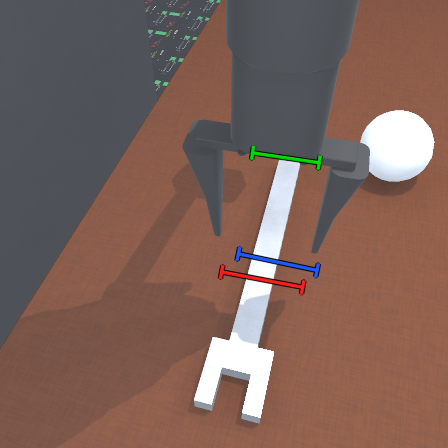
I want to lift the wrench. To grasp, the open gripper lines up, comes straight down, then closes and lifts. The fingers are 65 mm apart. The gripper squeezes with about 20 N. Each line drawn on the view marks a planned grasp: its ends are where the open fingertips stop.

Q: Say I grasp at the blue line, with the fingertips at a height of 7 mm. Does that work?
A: Yes.
